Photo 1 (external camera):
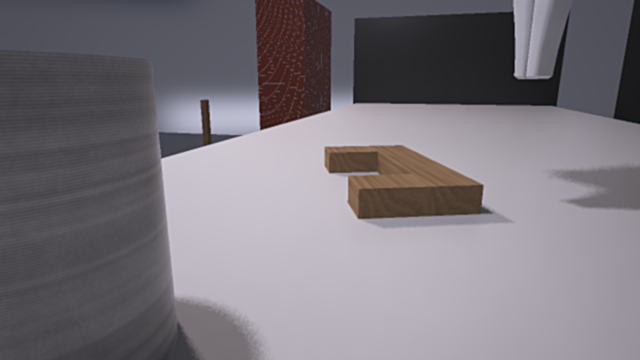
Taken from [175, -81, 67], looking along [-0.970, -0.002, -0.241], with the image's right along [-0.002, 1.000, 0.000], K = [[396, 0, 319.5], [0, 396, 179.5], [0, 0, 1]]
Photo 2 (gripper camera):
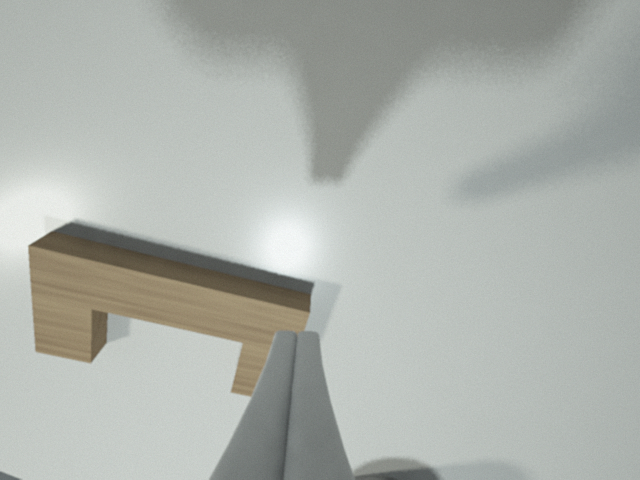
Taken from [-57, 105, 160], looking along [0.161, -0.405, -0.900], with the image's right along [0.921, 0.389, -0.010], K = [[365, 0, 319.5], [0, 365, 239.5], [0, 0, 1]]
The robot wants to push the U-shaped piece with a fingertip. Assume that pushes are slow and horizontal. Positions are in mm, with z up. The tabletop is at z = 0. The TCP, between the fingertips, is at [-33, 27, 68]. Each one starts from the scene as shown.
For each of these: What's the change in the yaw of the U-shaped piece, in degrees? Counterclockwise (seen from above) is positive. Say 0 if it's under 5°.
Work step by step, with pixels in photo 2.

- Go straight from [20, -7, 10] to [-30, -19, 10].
Center of mass: [175, 313]
Path: [373, 344] to [278, 331]
The line of the push goes through the center of mass.
That leaves almost no lever to turn it.
Answer: 0

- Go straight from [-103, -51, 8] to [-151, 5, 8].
Center of mass: [175, 313]
Path: [126, 328] to [42, 203]
Looking along the push, its line passes 29 mm left of the center of mass.
Pushing on the left turns it clockwise.
Answer: -35

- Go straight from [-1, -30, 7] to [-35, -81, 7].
Center of mass: [175, 313]
Path: [321, 357] to [235, 400]
Looking along the push, its line passes 67 mm left of the center of mass.
Pushing on the left turns it clockwise.
Answer: -25
